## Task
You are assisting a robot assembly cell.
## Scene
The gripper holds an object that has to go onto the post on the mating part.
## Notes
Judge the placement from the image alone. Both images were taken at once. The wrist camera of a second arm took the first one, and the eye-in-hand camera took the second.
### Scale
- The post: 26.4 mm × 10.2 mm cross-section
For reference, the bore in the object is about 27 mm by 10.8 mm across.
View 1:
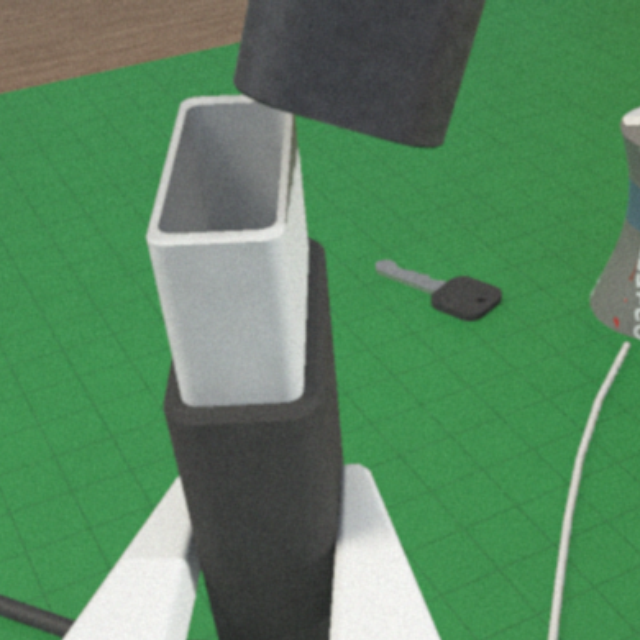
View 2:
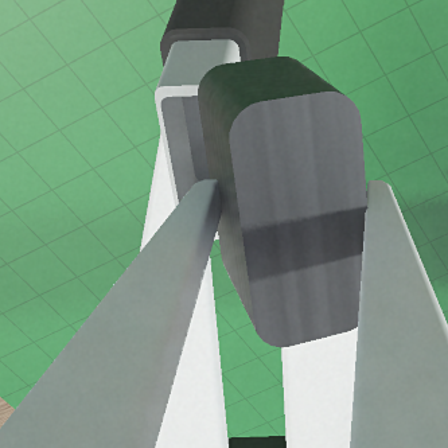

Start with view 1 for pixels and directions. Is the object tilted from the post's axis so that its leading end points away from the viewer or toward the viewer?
Toward

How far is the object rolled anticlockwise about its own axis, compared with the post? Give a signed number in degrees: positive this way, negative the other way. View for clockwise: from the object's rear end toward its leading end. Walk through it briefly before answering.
Across its leading end, its midline runs from (241, 57) to (427, 111)
Matched to the post, that would run from (241, 57) to (427, 111)
So it's rolled about 0°
Answer: 0

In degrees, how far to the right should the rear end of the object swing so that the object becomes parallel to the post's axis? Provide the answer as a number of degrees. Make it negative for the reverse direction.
-19

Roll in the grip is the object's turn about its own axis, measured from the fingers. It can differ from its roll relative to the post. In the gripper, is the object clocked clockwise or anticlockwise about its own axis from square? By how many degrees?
3 degrees anticlockwise

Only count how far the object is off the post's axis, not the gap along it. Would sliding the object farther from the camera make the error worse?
Yes

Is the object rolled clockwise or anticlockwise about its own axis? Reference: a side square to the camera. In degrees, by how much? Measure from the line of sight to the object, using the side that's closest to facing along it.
4 degrees anticlockwise
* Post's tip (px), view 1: (227, 161)
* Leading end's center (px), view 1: (336, 84)
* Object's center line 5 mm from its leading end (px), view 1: (351, 20)
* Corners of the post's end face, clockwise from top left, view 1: (182, 97), (293, 93), (283, 239), (144, 246)
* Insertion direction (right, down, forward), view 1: [0.02, 0.72, 0.69]
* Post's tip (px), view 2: (203, 167)
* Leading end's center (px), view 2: (265, 170)
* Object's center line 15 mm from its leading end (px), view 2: (293, 208)
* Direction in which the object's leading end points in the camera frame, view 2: [-0.39, -0.34, 0.85]
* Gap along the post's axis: 5.1 mm
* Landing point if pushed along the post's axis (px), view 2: (267, 152)
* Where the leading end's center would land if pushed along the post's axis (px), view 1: (340, 144)
